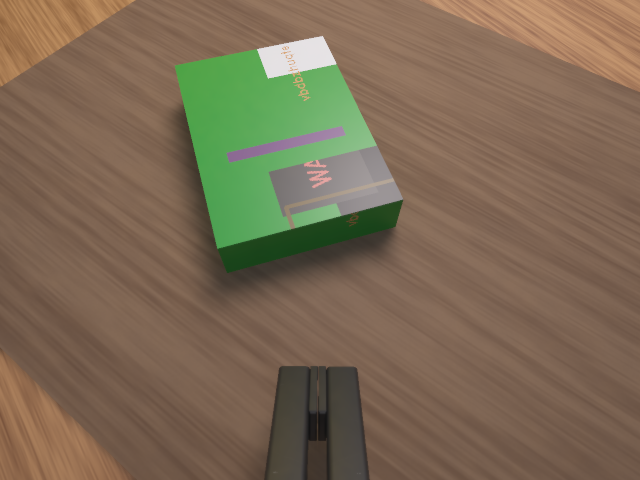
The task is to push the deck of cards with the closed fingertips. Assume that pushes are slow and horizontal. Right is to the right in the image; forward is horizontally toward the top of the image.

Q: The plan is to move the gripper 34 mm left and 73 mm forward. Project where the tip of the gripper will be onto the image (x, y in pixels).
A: (228, 181)

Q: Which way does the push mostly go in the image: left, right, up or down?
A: up

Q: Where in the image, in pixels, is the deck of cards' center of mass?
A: (279, 142)

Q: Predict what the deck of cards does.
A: It slides, and turns clockwise by about 20° (seen from above).

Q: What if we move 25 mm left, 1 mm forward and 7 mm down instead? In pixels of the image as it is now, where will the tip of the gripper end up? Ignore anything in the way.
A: (238, 380)

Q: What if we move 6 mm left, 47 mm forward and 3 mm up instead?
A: (302, 237)

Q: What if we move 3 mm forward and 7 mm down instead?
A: (318, 373)
